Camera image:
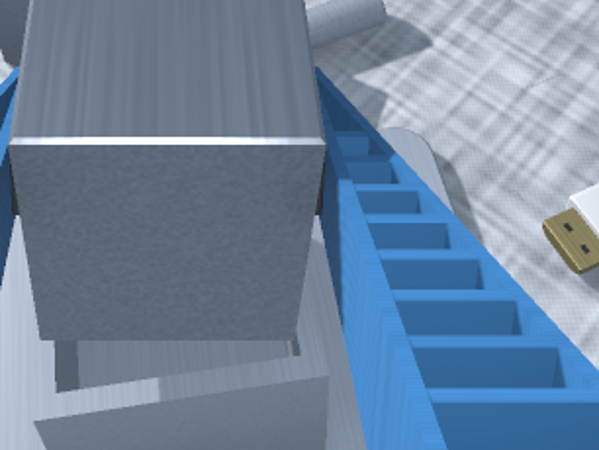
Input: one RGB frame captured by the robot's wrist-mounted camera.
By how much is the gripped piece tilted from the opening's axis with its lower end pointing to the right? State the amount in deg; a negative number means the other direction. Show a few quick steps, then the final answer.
Lower end at (167, 230)
50 mm back along its center line: (167, 58)
If it were straight, that would be at (139, 73)
The difference has a component of 30.2 px to the right
At about 6.13 px/mm, that's 30.2 / 6.13 = 4.9 mm
Its back end leans asin(4.9 / 50) = 6° that way, so its lower end points to the left
Answer: -6
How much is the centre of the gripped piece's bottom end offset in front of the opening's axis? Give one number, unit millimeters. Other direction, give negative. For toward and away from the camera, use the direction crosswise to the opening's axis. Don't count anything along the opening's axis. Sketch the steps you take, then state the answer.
Lower end at (167, 230), opening at (164, 259)
Gap along the axis ≈ 12.5 mm
Pushed straight in, it lands at (172, 261)
Its miss has a component of 3.8 px toward the viewer
Scale that way ≈ 4.56 px/mm
Offset = 3.8 / 4.56 = 0.8 mm
Answer: 0.8
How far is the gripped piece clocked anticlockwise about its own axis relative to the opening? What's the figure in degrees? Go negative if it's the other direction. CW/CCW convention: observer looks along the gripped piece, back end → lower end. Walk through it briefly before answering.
Across its lower end, its midline runs from (55, 230) to (278, 230)
Matched to the opening, that would run from (55, 241) to (277, 219)
So it's rolled about 6° clockwise
Answer: -6
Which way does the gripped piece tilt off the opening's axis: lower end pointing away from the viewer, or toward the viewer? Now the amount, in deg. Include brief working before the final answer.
If it were straight, the gripped piece would be seen about 30° from end-on
It's seen about 32° from end-on
Its back end leans 32 - 30 = 2° away from the viewer, so its lower end points toward the viewer
Answer: Toward, 2 deg
